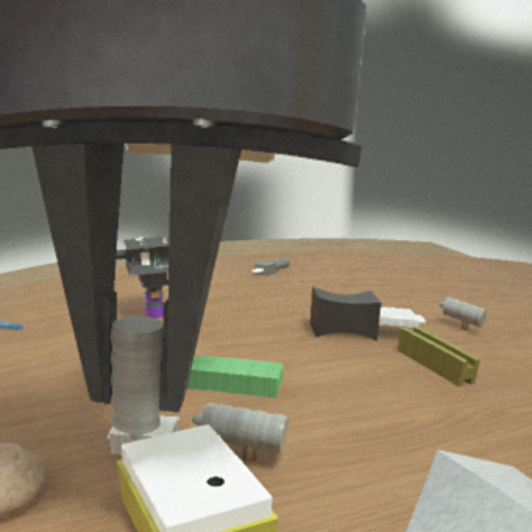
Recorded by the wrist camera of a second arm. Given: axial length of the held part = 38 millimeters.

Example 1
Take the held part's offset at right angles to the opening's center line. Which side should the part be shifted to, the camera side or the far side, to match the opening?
The camera side, 15 mm.
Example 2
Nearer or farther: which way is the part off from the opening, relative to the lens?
Farther
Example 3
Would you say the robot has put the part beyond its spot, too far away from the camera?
Yes
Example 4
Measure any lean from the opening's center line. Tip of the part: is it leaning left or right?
Left.
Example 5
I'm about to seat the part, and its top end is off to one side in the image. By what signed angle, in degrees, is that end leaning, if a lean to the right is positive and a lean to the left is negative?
6°
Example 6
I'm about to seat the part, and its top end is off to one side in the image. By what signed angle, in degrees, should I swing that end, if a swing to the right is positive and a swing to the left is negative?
-6°
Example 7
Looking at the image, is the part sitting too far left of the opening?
Yes
